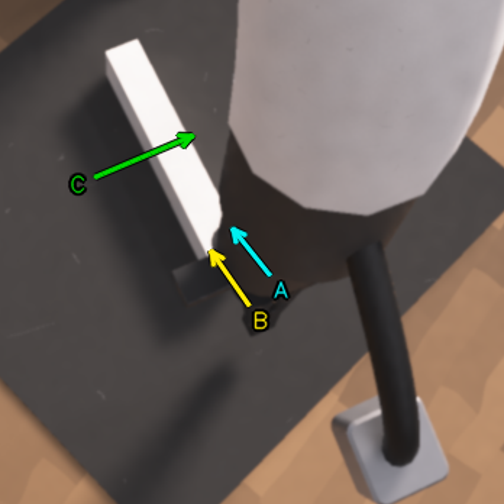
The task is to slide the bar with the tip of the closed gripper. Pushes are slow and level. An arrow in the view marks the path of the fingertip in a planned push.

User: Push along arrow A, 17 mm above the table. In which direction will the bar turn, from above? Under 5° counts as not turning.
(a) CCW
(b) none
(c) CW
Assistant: b
